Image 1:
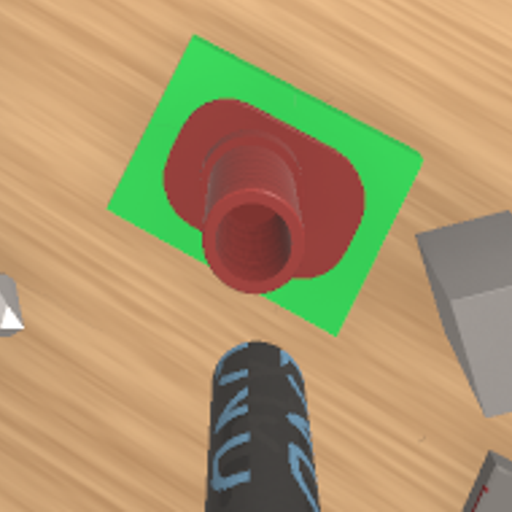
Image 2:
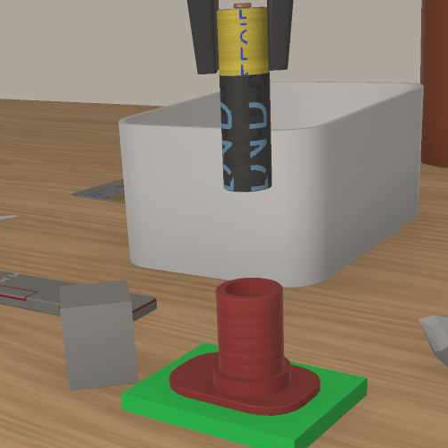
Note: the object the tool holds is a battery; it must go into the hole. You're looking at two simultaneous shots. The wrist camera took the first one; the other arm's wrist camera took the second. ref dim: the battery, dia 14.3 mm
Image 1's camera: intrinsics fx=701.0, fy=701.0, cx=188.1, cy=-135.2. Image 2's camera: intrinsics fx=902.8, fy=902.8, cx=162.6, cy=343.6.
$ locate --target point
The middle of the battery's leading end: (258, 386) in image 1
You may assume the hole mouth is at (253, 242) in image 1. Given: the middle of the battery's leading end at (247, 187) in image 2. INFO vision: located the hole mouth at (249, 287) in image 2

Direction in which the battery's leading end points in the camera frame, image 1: [0.07, 0.01, 1.00]
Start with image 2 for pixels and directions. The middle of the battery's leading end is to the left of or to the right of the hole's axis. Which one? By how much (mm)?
Right, 0.6 mm
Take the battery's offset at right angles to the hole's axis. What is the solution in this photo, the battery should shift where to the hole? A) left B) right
A
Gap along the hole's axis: 28.5 mm
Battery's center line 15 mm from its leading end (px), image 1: (261, 468)
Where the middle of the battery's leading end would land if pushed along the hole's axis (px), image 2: (250, 279)
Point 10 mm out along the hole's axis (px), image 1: (254, 268)
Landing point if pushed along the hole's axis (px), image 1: (254, 285)
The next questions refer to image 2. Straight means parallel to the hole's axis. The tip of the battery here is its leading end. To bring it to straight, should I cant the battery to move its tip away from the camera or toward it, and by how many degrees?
Tip away from the camera, 2°
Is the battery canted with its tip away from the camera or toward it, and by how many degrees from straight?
Tip toward the camera, 2°
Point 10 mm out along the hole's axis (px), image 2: (247, 255)
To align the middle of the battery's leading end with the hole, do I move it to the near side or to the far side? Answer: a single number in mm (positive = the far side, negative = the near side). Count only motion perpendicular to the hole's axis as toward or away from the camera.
-8.2
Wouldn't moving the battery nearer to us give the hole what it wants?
Yes
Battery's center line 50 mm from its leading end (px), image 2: (242, 8)
